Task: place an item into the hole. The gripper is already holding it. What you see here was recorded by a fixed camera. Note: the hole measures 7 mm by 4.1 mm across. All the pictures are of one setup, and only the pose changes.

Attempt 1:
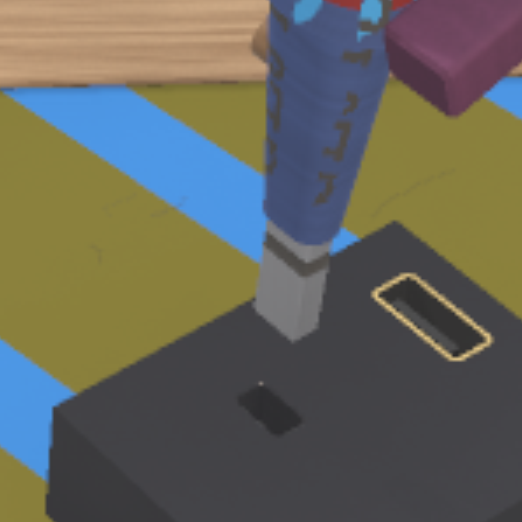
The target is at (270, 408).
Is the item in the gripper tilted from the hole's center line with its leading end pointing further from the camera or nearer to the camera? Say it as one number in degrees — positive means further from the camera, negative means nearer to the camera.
0
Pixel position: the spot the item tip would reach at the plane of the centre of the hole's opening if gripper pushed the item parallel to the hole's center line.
(270, 408)
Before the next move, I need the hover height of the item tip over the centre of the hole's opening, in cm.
1.33

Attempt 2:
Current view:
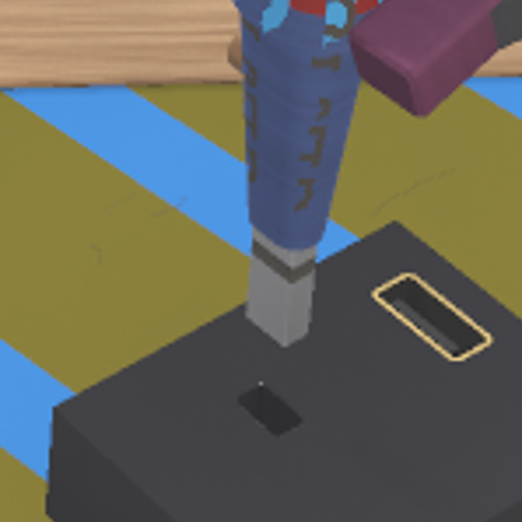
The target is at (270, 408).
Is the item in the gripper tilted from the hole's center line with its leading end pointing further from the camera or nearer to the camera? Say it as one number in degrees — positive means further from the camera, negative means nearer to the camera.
0
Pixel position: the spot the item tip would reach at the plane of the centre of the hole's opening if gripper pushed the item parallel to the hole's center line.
(266, 391)
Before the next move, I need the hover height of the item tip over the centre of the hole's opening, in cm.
0.99

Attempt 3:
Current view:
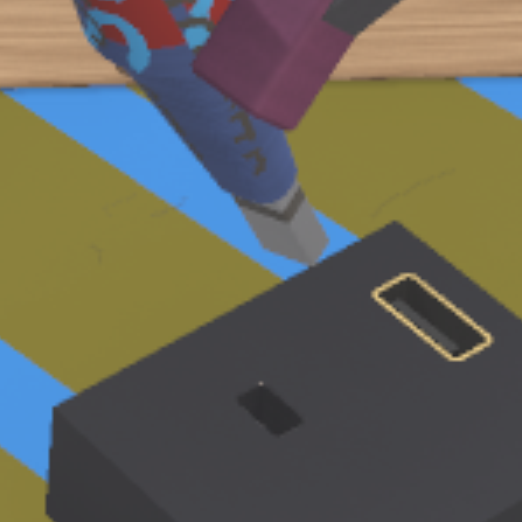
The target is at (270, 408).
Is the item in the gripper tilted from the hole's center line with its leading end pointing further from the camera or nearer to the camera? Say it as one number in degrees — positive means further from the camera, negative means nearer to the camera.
20
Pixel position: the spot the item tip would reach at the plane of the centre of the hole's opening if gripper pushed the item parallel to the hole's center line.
(269, 409)
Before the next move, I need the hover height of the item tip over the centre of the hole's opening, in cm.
2.36

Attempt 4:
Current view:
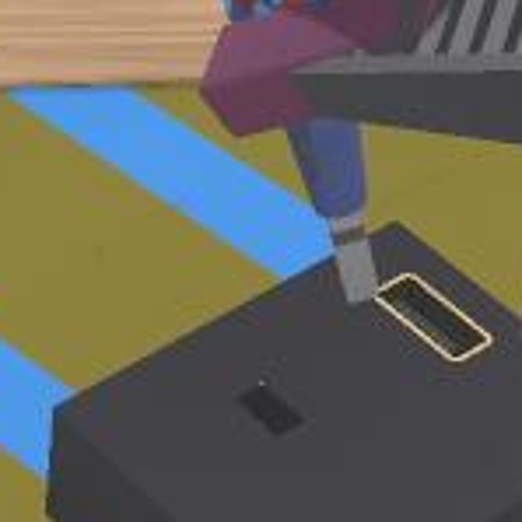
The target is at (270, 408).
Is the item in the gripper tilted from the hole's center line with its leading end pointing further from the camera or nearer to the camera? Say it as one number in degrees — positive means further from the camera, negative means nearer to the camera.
7
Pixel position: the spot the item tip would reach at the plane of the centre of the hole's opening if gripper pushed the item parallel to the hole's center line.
(341, 368)
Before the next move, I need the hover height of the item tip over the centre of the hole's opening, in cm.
1.31

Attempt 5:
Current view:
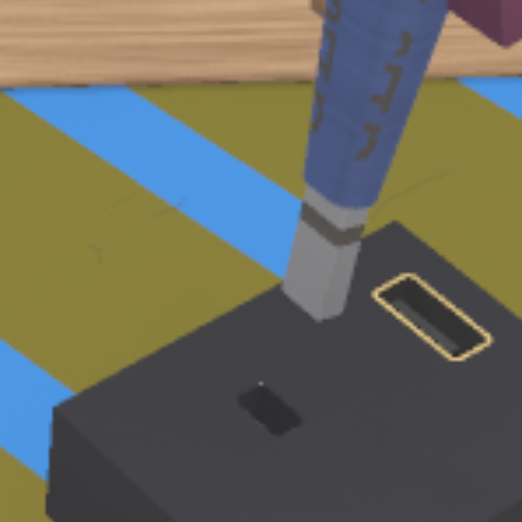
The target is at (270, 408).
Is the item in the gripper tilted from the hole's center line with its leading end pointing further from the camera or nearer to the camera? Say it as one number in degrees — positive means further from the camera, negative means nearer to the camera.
-11
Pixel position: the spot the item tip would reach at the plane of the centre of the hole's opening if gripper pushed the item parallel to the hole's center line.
(295, 395)
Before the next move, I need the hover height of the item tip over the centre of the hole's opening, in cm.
1.38

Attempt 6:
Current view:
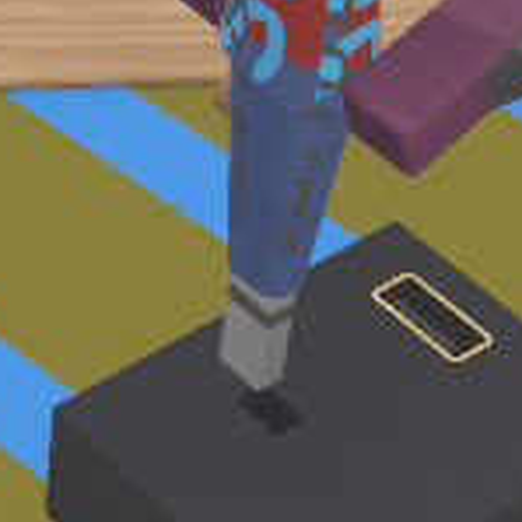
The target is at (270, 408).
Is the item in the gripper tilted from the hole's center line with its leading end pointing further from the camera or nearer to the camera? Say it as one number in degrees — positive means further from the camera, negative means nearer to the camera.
0
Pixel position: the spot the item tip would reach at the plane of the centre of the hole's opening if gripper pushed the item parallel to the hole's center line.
(240, 428)
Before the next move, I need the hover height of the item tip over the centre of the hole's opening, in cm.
0.90

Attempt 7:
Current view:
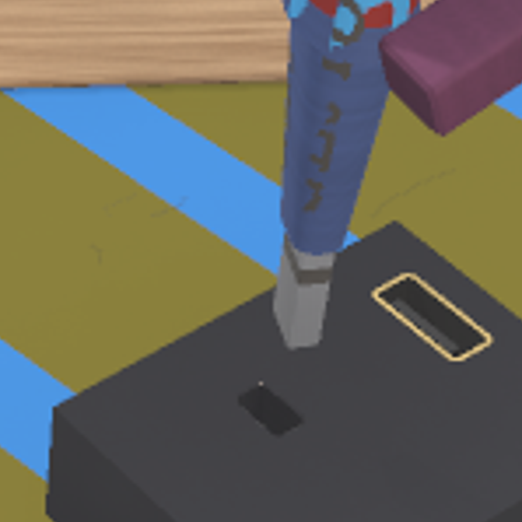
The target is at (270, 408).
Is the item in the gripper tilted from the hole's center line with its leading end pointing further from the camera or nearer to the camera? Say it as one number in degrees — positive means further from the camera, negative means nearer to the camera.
0
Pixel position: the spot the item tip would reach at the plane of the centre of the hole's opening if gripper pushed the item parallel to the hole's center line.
(282, 402)
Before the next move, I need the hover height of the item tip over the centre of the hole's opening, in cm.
1.13

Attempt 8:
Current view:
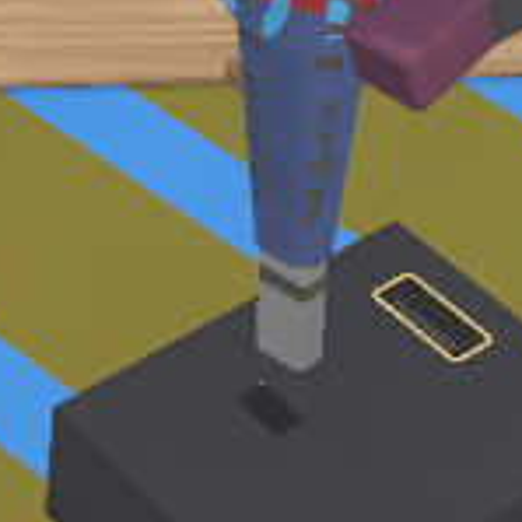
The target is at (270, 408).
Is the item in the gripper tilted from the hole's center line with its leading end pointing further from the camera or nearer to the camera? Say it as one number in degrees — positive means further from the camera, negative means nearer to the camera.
-5
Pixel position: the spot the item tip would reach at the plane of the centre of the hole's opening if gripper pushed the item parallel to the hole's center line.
(278, 418)
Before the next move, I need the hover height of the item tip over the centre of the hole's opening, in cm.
0.98
